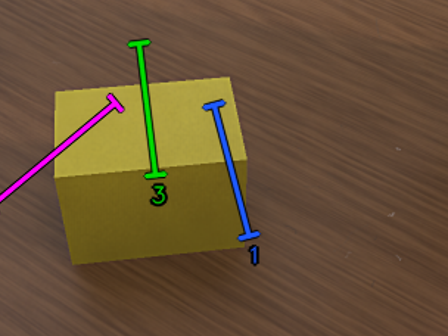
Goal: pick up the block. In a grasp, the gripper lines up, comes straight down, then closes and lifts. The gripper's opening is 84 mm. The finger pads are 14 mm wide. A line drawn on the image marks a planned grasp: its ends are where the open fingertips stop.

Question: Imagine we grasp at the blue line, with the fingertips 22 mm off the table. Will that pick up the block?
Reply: Yes.
